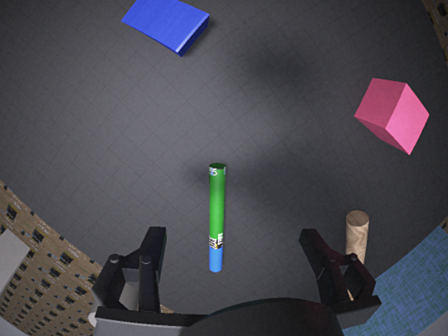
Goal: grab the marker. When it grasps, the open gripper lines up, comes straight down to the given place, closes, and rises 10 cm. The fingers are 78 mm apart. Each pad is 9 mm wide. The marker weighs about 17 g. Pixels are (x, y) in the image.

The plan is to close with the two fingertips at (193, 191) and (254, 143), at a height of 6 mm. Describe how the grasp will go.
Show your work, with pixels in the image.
Way in: clear.
The fingers overlap it by 10 mm from their tips.
They meet a corner or a slope.
That's too steep for friction to hold.
Answer: It slips out as the fingers close.
